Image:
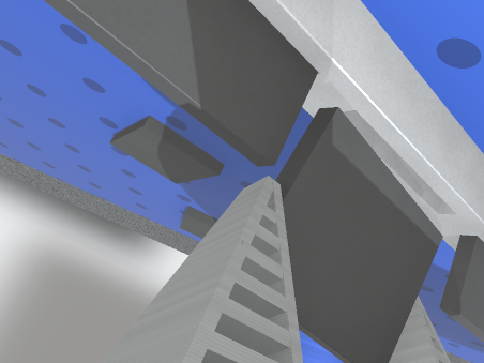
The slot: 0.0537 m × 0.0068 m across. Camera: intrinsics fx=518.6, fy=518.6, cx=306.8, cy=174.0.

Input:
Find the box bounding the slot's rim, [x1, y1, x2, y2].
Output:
[335, 110, 457, 214]
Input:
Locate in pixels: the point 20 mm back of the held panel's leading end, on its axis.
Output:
[353, 246]
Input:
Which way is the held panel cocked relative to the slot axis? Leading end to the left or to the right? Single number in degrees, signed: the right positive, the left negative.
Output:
6
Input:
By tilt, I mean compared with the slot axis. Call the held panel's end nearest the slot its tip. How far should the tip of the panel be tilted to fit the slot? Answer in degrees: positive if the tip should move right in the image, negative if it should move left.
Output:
-6°
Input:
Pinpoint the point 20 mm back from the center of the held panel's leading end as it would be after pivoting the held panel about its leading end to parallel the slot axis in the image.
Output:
[361, 250]
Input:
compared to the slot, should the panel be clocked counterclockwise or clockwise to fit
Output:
counterclockwise
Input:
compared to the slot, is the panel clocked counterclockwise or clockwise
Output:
clockwise
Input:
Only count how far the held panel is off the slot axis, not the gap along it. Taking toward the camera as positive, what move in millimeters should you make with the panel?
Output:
-14 mm
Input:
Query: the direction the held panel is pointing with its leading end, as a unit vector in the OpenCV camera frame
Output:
[0.47, -0.80, 0.38]
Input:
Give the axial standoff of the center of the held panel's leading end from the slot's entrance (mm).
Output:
11
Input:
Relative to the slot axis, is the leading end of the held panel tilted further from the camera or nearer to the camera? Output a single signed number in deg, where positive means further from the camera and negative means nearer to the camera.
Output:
1
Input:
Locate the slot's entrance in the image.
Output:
[401, 168]
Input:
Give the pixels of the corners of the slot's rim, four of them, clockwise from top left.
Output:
[335, 113], [355, 110], [457, 214], [437, 214]
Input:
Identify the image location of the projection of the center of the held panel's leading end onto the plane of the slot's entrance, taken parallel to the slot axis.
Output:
[400, 142]
